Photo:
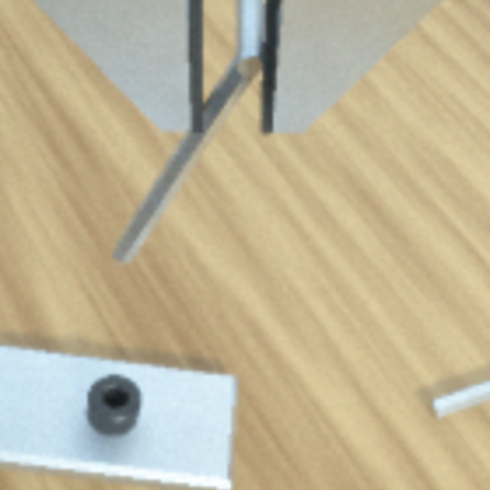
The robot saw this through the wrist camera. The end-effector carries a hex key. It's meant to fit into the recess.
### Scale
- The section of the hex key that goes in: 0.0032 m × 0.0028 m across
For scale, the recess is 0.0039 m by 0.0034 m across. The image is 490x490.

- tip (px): (121, 255)
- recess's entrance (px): (115, 396)
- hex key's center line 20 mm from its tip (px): (182, 161)
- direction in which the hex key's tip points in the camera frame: [-0.44, 0.59, 0.68]
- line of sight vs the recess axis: 32.3°
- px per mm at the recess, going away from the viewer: 5.8
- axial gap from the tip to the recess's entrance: 25 mm
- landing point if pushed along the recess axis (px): (108, 360)
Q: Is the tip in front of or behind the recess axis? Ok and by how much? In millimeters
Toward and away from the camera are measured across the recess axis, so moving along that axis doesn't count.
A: 6 mm behind
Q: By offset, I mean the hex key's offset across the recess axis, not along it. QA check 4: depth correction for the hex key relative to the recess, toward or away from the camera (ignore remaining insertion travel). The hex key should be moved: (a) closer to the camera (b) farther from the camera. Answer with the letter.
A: a
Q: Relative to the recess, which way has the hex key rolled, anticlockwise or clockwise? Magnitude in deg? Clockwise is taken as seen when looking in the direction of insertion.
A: Hard to tell from this view: somewhere between 26.0° clockwise and 18.0° anticlockwise. A closer look or another angle would help.
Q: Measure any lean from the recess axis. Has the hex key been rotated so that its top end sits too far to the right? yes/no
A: yes
